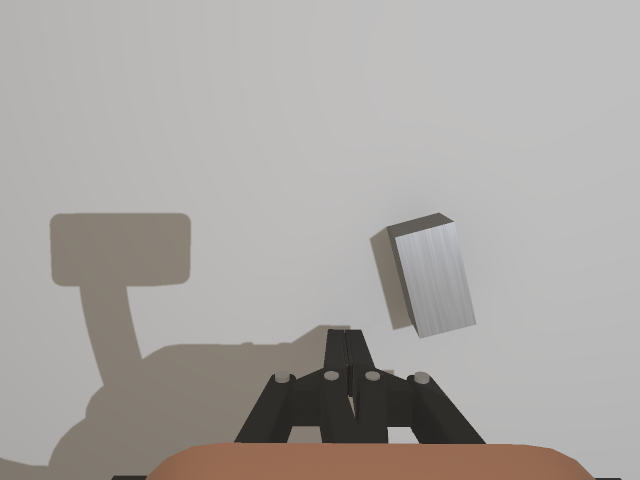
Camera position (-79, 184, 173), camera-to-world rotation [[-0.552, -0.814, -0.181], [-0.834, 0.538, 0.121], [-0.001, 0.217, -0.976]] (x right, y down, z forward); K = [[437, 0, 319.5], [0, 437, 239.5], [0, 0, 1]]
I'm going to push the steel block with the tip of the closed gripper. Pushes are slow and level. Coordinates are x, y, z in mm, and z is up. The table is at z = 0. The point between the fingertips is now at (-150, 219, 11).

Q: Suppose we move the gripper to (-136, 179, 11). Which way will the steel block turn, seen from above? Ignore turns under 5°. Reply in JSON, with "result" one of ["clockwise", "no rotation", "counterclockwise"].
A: {"result": "clockwise"}

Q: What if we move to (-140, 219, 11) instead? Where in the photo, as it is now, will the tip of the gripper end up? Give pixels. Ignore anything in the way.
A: (331, 324)
